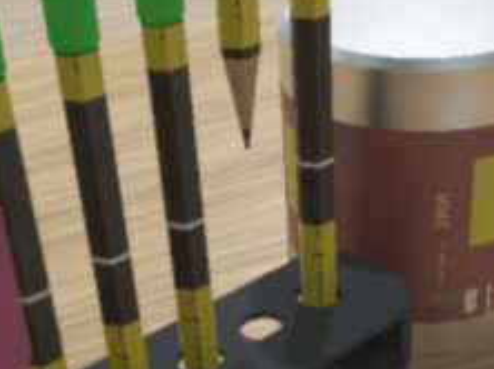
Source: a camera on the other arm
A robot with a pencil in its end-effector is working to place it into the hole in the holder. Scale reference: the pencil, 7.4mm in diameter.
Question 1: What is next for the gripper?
It's lined up and straight, so guide it straight in.
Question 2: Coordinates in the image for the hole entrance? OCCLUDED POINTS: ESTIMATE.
(262, 324)
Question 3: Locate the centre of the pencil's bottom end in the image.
(247, 149)
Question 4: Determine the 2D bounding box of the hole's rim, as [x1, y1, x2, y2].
[239, 311, 284, 337]
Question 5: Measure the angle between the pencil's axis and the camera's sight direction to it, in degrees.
64°
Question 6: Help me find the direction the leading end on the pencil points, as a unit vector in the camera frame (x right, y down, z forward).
[0.05, 0.82, 0.57]
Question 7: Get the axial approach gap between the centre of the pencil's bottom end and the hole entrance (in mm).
37.3 mm
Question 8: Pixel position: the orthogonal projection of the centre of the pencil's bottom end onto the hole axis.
(249, 148)
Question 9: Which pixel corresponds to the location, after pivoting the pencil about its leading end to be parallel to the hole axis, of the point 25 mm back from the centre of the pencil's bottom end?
(237, 5)
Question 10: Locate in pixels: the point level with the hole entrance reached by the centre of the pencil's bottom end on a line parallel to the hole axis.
(260, 324)
